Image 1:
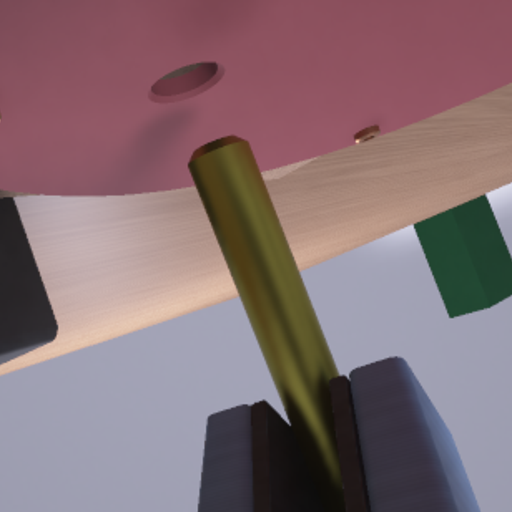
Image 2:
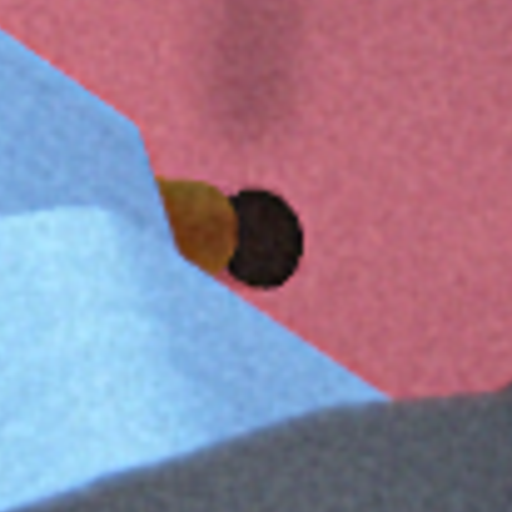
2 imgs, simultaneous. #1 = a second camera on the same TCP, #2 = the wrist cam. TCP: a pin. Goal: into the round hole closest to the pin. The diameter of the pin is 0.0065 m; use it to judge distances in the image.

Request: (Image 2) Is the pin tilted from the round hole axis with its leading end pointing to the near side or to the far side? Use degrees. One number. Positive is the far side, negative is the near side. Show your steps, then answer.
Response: If it were straight, the pin would be seen about 24° from end-on
It's seen about 27° from end-on
Its tail end leans 27 - 24 = 3° to the far side, so its leading end points to the near side
Answer: -3

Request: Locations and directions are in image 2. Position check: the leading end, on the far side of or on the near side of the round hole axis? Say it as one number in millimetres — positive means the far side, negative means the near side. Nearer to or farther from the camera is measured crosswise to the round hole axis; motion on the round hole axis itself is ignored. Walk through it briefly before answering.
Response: Image 2: leading end at [197, 232], round hole at [250, 241]
Image 1: leading end at [214, 144], round hole at [186, 83]
Let g be the gap along the axis, d the offset away from image 2's camera, and s the offset downward in image 2
s ≈ -1.4 mm
In image 2 it looks 3.0 mm out along the axis: 0.39 g + 0.92 d + 0.01 s = 3.0
In image 1 it looks 6.3 mm out along the axis: 0.93 g + 0.05 d - 0.36 s = 6.3
Solving: g = 6.2 mm, d = 0.6 mm
Answer: +0.6

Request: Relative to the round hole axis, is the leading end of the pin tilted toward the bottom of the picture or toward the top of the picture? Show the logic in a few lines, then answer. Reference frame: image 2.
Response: Leading end at [197, 232]
10 mm back along its center line: [118, 229]
If it were straight, that would be at [127, 247]
The difference has a component of 20.4 px toward the top of the picture
At about 17.06 px/mm, that's 20.4 / 17.06 = 1.2 mm
Its tail end leans asin(1.2 / 10) = 7° that way, so its leading end points toward the bottom of the picture
Answer: down

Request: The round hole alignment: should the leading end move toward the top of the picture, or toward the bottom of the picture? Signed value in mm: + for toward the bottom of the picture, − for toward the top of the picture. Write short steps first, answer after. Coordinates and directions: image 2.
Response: Leading end at [197, 232], round hole at [250, 241]
Gap along the axis ≈ 6.2 mm
Pushed straight in, it lands at [236, 223]
Its miss has a component of 20.8 px toward the top of the picture
Scale that way ≈ 15.32 px/mm
Offset = 20.8 / 15.32 = 1.4 mm
Answer: +1.4

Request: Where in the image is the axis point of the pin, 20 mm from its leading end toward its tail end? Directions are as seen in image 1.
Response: [287, 329]

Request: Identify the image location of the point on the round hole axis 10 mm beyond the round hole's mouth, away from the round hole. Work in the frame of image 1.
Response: [221, 177]

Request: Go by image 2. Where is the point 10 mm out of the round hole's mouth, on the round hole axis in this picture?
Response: [186, 257]

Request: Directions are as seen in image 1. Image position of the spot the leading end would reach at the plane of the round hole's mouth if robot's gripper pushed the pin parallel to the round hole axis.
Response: [192, 87]

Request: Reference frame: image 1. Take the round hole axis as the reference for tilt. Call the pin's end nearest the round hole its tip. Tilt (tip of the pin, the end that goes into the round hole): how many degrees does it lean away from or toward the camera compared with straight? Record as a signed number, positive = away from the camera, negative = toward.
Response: -7°

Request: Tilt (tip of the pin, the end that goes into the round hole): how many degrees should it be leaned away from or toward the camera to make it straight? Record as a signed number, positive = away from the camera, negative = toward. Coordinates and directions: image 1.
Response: 7°
